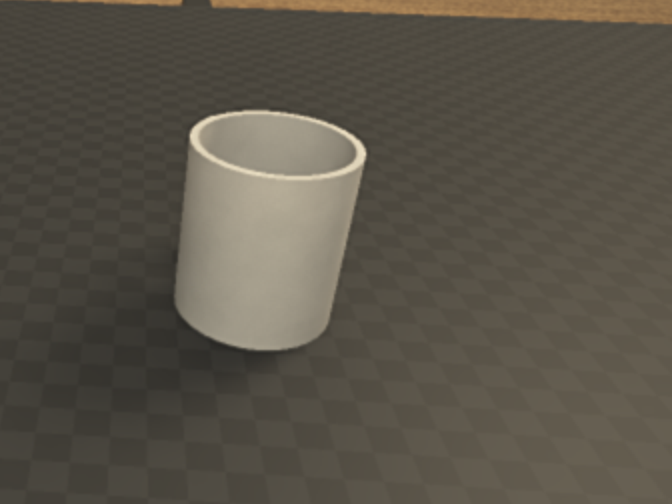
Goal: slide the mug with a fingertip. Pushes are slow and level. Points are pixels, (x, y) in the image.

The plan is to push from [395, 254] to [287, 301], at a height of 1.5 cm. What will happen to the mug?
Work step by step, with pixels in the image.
In the image, it goes mostly left.
The center of mass is at [255, 232]. Projected to the push's height, it's at [249, 269].
The push's line passes below the center of mass.
Pushing left, below the center of mass, turns it clockwise.
Answer: It slides, and turns clockwise by about 70° (seen from above).
